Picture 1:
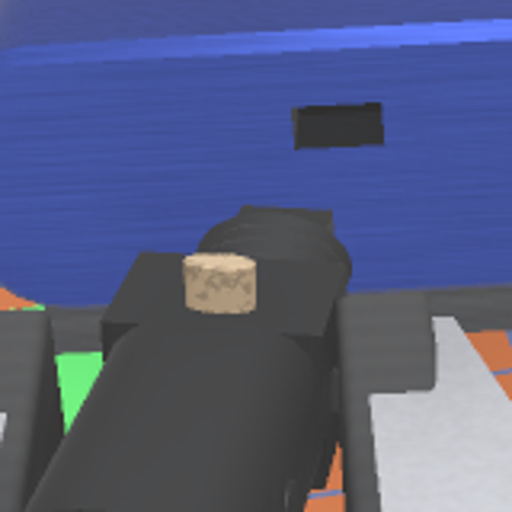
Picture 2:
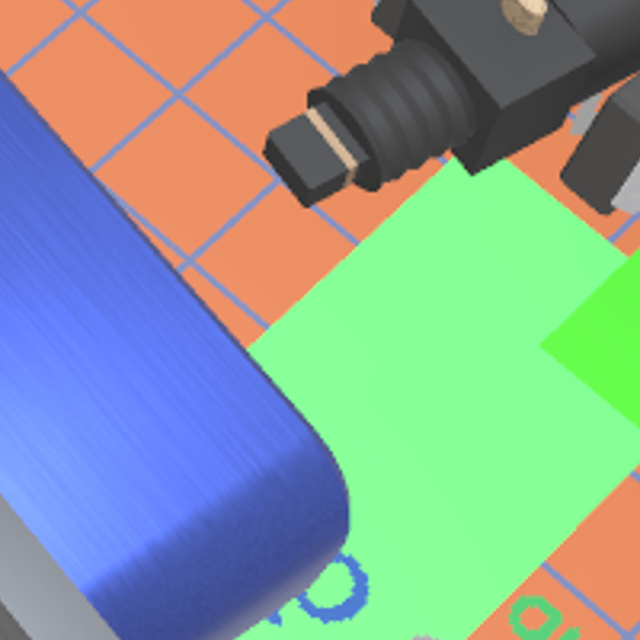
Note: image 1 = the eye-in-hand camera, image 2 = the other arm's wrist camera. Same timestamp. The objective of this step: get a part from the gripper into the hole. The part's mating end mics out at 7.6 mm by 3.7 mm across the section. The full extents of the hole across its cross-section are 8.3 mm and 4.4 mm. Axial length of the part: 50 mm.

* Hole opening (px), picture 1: (337, 126)
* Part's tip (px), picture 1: (288, 227)
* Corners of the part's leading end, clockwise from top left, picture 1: (242, 204), (334, 209), (334, 250), (243, 244)
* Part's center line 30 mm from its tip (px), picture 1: (208, 421)
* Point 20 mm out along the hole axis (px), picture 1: (330, 243)
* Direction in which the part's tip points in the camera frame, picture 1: [0.09, -0.44, 0.89]
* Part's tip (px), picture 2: (285, 171)
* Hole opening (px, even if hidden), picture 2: (107, 252)
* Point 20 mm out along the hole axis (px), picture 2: (264, 151)
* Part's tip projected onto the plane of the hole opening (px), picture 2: (131, 270)
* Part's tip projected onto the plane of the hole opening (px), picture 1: (300, 115)
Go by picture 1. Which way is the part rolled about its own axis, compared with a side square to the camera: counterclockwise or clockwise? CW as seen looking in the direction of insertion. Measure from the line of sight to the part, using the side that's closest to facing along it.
Counterclockwise
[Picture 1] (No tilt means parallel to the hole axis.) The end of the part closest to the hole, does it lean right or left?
It leans right.
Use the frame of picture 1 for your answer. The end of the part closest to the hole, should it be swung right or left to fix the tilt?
It should be swung left.
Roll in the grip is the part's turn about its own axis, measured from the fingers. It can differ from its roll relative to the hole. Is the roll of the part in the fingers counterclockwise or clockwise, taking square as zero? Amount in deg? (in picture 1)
Clockwise, 1 deg
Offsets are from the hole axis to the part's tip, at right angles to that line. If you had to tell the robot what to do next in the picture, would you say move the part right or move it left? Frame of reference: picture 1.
I'd say move it right.
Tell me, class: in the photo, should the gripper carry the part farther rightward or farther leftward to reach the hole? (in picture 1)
It should carry it farther rightward.
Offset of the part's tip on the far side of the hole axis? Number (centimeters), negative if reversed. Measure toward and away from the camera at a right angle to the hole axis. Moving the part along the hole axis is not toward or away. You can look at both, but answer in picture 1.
-0.08
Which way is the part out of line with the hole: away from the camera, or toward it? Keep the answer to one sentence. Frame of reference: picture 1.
It is out of line toward the camera.
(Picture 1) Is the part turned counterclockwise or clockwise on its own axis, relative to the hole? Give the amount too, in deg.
Clockwise, 4 deg
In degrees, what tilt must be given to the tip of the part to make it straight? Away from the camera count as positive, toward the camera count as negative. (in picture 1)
-5°
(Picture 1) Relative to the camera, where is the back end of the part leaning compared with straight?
Toward the camera
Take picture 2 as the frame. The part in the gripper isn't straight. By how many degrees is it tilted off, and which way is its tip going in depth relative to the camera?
8°, tip away from the camera
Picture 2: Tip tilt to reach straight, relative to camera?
8° toward the camera.
